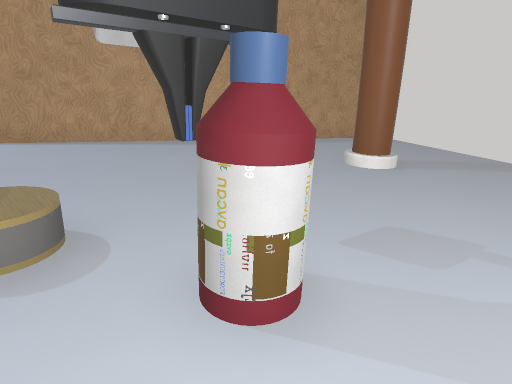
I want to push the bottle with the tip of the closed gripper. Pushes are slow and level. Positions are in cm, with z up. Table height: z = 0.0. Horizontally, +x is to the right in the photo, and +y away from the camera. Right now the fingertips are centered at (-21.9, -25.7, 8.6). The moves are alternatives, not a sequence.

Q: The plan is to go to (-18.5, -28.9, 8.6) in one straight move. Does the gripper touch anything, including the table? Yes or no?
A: Yes

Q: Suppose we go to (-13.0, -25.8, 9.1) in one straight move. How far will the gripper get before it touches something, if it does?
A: About 1.6 cm
